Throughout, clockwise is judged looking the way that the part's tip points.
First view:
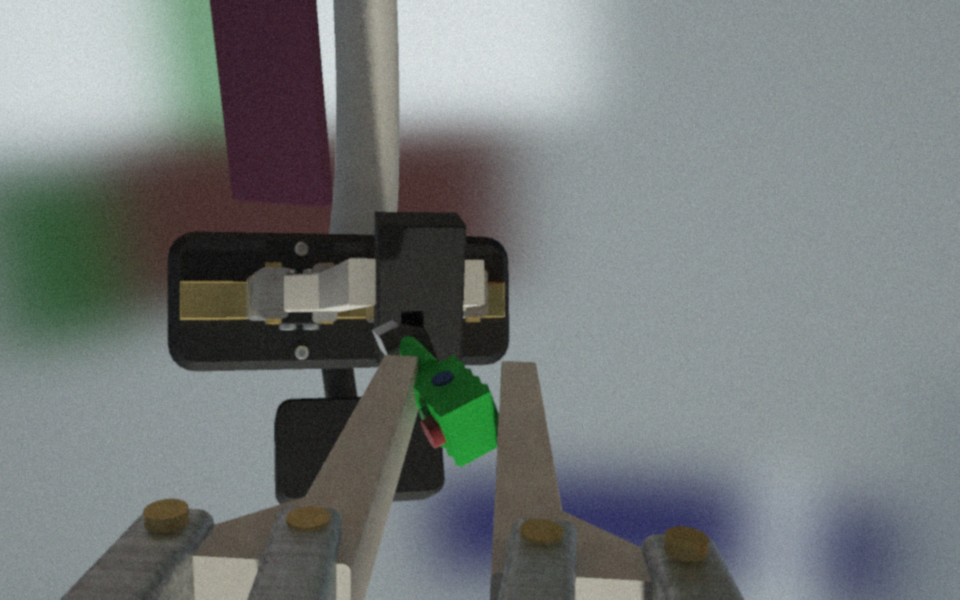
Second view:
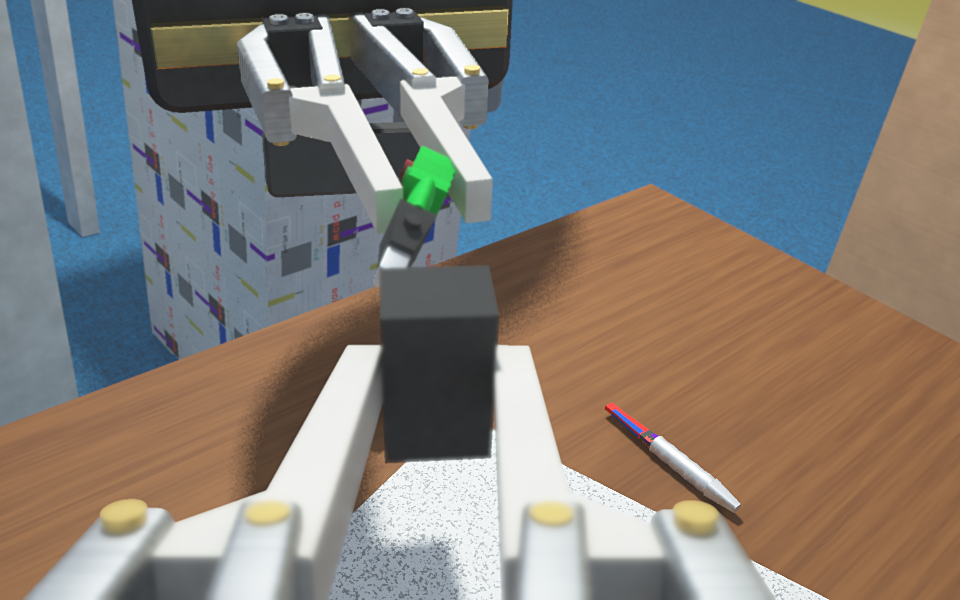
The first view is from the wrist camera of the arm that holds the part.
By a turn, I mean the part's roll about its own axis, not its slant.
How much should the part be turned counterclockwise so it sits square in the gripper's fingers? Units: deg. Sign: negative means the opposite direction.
-22

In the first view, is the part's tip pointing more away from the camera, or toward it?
away
